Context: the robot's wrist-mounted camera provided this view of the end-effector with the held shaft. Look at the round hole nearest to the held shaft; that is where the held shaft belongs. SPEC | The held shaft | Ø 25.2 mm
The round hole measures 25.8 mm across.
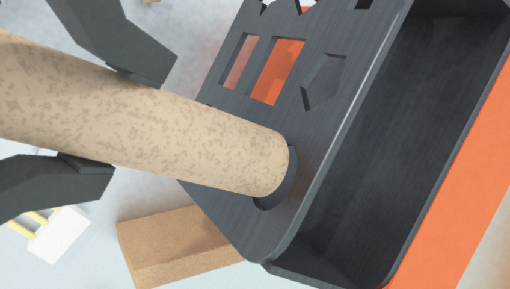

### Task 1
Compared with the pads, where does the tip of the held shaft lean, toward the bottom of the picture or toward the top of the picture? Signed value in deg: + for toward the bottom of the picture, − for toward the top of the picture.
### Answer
-5
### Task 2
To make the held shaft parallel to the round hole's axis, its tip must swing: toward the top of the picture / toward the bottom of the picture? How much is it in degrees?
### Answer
Down, 6°
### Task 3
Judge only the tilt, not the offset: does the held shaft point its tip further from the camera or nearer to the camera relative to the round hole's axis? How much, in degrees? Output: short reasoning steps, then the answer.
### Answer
If it were straight, the held shaft would be seen about 59° from end-on
It's seen about 47° from end-on
Its tail end leans 59 - 47 = 12° nearer to the camera, so its tip points further from the camera
Answer: Further, 12°
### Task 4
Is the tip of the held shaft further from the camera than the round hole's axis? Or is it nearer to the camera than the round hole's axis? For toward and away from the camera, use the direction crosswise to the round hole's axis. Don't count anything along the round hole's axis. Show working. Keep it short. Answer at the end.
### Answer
Tip at (263, 163), round hole at (273, 176)
Gap along the axis ≈ 3.0 mm
Pushed straight in, it lands at (269, 166)
Its miss has a component of 7.4 px further from the camera
Scale that way ≈ 1.47 px/mm
Offset = 7.4 / 1.47 = 5.0 mm
Answer: Further
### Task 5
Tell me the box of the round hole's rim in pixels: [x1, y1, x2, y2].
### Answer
[251, 143, 297, 210]
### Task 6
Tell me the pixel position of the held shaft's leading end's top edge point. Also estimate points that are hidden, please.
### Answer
(274, 130)
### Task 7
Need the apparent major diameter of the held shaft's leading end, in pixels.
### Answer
69 px
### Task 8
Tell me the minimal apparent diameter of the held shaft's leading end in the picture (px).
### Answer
46 px
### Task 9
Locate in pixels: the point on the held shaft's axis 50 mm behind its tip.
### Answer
(143, 127)
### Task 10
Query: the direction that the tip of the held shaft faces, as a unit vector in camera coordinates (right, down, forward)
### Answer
[0.72, 0.24, 0.66]
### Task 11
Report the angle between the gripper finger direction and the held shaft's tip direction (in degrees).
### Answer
32°
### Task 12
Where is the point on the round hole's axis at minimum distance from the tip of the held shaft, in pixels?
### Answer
(266, 173)
